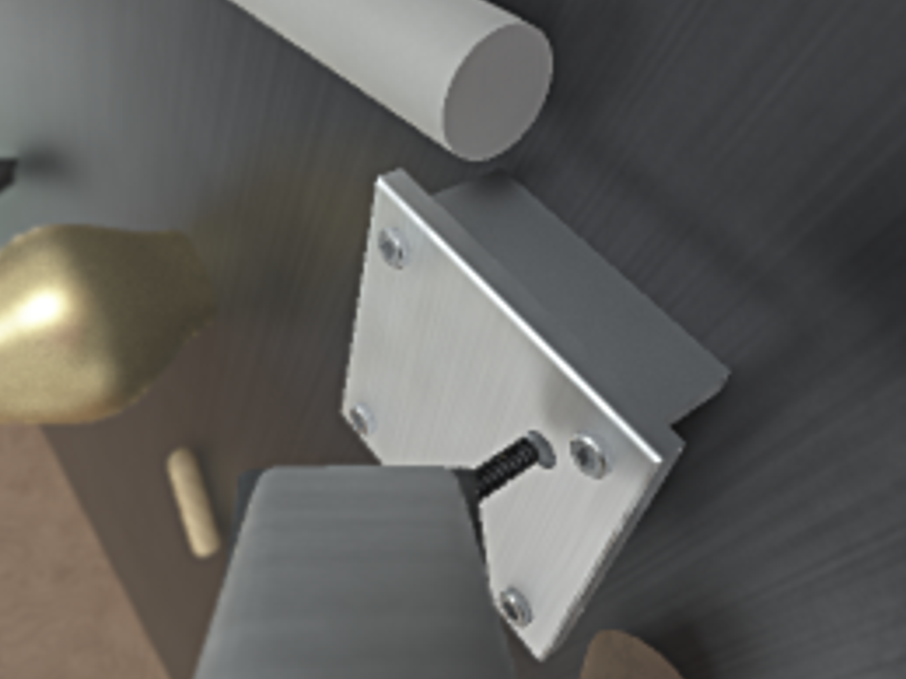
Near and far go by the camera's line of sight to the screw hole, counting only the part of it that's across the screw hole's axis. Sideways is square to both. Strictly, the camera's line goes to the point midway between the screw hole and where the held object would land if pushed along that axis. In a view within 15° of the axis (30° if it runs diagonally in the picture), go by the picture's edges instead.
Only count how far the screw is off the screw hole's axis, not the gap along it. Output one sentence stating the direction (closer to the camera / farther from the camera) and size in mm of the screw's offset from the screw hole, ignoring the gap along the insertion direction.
The screw is 2.9 mm closer to the camera.
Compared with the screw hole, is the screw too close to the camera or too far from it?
Too close
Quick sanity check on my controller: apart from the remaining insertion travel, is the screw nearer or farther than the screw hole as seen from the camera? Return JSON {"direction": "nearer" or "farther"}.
{"direction": "nearer"}
